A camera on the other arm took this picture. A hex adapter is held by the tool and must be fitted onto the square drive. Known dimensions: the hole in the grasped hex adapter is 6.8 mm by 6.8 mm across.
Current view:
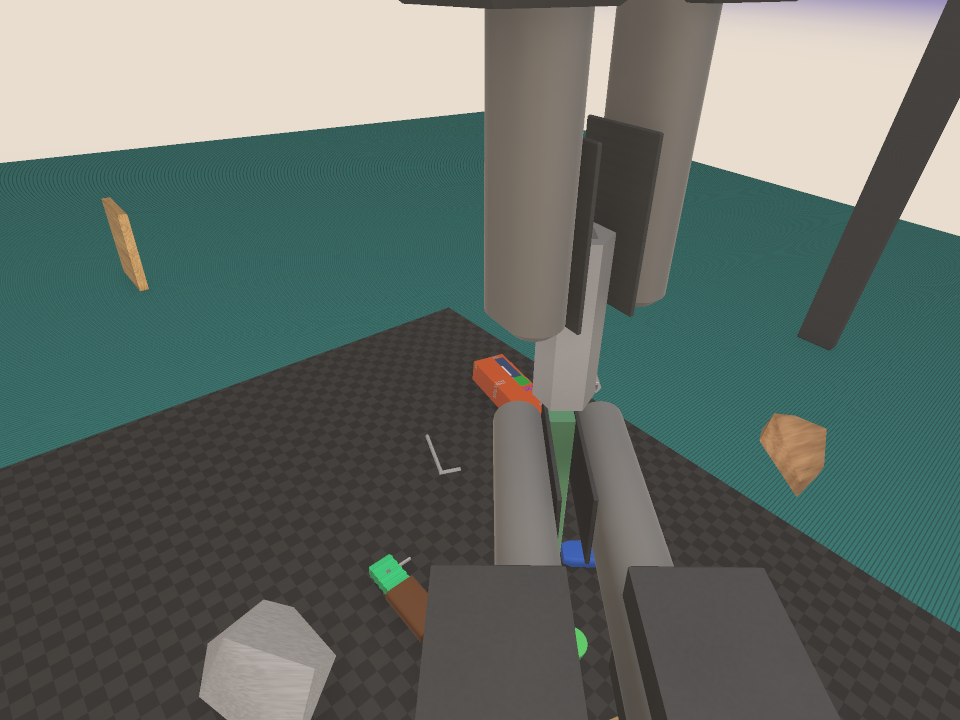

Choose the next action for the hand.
It's lined up and straight, so slide it straight on.

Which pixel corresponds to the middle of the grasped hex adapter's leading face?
[563, 395]

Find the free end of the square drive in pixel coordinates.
[561, 413]

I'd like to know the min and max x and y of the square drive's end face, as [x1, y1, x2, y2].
[547, 405, 575, 422]

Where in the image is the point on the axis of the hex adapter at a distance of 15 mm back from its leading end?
[568, 341]

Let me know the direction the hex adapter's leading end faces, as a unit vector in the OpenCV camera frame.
[0.00, 0.83, 0.55]

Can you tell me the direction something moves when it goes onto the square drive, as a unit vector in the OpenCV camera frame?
[0.00, 0.83, 0.55]

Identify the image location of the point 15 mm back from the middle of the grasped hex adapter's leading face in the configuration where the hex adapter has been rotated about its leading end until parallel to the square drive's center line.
[568, 341]

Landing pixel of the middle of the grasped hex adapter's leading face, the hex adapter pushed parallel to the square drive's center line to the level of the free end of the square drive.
[561, 413]
